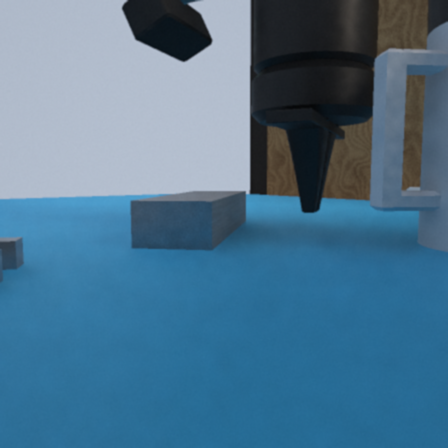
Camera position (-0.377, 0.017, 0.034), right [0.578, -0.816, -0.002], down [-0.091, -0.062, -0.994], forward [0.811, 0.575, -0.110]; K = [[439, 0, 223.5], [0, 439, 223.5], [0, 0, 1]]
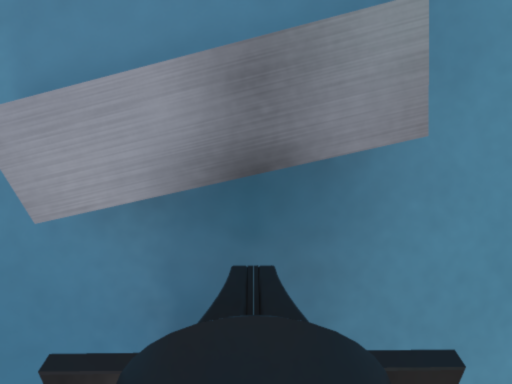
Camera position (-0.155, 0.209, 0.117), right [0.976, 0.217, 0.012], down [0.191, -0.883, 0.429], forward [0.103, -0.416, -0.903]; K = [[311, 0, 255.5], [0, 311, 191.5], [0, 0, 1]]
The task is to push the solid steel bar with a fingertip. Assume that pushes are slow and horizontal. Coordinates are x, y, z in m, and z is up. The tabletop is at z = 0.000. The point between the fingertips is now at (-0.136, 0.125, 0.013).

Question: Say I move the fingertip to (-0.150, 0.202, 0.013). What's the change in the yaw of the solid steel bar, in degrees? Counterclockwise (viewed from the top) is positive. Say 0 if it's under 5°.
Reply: 29

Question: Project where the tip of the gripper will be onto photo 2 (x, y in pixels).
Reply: (263, 72)

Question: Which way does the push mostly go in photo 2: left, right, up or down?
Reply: up

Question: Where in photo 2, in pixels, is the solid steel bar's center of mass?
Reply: (207, 117)

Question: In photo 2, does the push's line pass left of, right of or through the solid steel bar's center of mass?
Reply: Right of it
